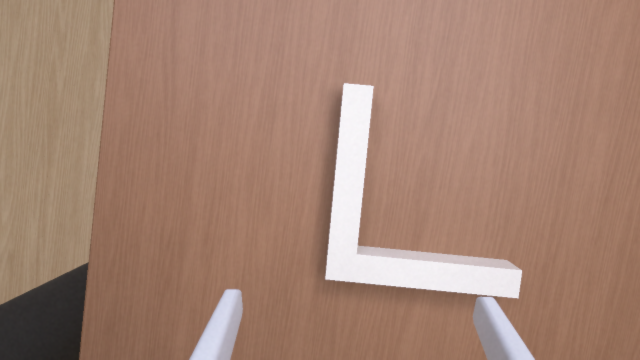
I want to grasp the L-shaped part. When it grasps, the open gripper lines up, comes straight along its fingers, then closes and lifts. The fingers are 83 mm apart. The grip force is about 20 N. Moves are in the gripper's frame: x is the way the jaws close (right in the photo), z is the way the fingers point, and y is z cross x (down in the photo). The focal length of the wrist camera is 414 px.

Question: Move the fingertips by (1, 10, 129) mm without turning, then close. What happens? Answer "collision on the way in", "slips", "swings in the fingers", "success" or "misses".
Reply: success

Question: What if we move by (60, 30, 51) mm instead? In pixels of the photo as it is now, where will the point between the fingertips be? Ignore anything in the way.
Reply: (471, 283)

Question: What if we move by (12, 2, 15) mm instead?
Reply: (385, 281)

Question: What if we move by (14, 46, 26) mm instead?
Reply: (380, 344)

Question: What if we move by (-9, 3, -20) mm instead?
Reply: (332, 354)

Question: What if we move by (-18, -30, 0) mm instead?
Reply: (306, 231)

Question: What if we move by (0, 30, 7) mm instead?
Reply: (353, 349)
